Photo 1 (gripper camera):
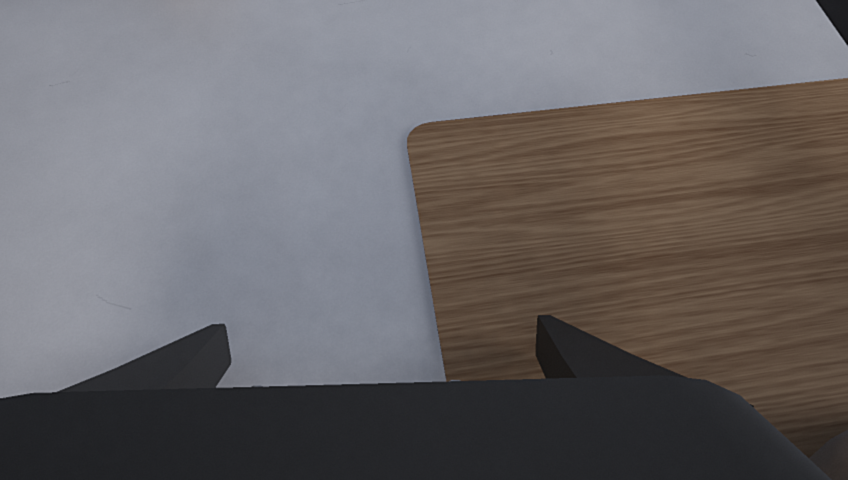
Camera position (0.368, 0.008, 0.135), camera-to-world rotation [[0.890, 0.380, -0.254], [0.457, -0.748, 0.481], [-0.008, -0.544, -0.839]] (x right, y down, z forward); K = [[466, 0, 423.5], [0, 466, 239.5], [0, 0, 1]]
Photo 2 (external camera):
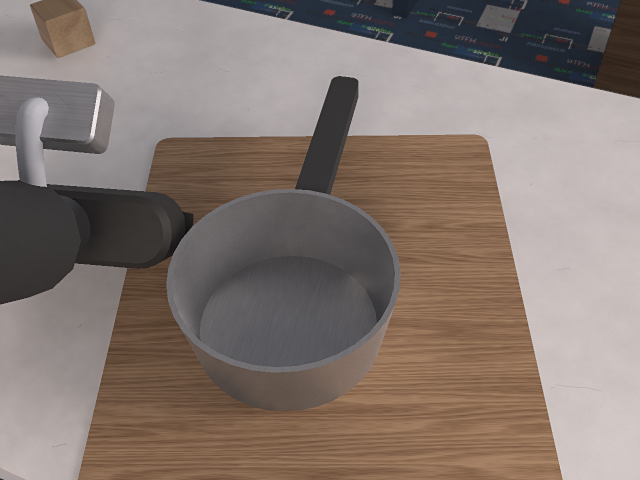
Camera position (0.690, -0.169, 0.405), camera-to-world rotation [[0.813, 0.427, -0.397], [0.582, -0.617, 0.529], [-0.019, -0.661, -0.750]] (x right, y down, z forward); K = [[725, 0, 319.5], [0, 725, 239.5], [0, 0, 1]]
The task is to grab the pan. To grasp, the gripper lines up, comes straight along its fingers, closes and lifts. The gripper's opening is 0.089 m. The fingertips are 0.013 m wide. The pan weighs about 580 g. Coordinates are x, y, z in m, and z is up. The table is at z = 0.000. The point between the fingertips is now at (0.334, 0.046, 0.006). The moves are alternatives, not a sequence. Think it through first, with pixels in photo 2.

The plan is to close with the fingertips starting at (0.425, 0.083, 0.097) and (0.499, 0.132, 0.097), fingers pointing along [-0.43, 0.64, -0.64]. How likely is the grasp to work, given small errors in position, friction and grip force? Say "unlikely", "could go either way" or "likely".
Open fingertips: (222, 138) and (359, 139)
Their height above the table: 0.097 m
Way in: clear.
Between the pads: nothing. They close 0.057 m short of it.
Answer: unlikely

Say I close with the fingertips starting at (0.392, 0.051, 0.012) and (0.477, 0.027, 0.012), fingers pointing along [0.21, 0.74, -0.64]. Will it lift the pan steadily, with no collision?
Open fingertips: (173, 235) and (242, 312)
Their height above the table: 0.012 m
Way in: a finger hits the pan at (172, 309).
Answer: No
